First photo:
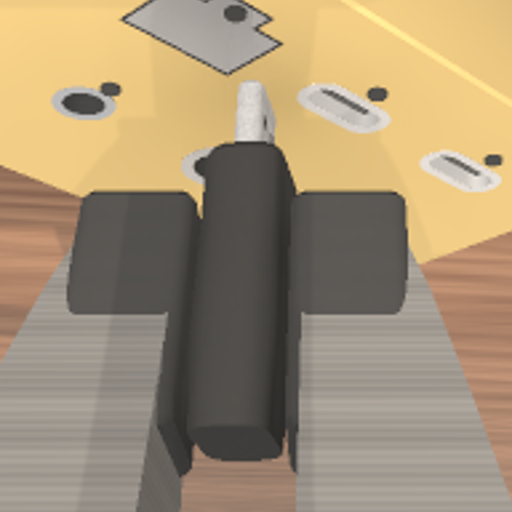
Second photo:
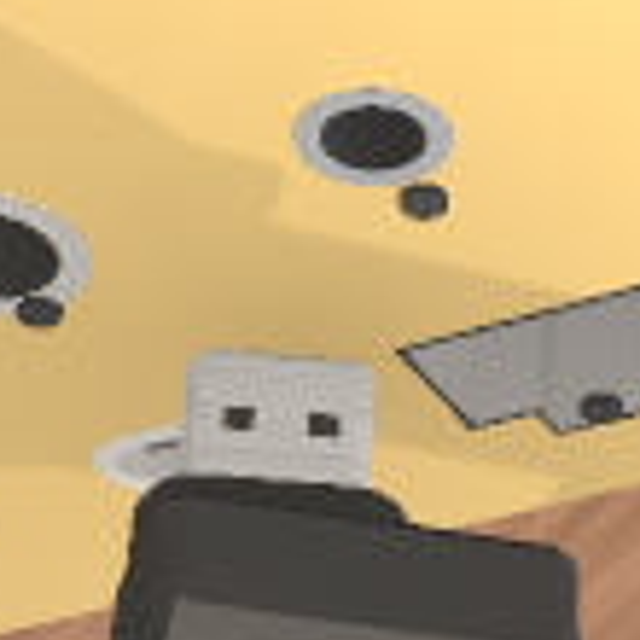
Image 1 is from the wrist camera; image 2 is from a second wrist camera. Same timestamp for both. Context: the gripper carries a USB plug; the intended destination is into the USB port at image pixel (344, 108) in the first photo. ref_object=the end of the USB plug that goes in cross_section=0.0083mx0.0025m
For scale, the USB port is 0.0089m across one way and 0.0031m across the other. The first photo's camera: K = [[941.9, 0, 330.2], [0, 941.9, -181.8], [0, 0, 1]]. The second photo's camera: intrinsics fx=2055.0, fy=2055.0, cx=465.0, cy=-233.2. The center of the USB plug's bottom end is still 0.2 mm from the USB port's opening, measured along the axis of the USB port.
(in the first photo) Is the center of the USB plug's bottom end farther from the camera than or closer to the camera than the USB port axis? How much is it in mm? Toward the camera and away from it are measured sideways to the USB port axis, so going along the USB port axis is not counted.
closer, 1.4 mm

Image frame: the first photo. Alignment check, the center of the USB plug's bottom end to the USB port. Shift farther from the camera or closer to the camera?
farther

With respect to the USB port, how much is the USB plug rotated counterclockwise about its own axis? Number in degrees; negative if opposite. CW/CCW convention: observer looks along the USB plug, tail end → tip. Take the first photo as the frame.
-36

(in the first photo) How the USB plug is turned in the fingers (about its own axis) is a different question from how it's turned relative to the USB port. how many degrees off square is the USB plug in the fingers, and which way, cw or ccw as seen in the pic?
8° ccw

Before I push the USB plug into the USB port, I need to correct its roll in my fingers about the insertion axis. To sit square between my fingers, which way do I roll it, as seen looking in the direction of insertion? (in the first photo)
Clockwise
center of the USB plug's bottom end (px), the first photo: (257, 101)
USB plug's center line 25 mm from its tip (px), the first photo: (239, 390)
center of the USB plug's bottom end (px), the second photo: (283, 367)
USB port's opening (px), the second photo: (202, 449)
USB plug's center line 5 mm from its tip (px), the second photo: (275, 473)
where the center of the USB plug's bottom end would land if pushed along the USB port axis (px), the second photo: (283, 364)
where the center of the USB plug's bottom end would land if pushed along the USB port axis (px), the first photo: (257, 99)

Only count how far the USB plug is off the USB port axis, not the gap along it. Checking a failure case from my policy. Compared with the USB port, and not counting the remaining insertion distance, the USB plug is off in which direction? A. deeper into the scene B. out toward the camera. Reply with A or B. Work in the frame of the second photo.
B

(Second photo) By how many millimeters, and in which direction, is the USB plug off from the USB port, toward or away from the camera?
8.0 mm toward the camera
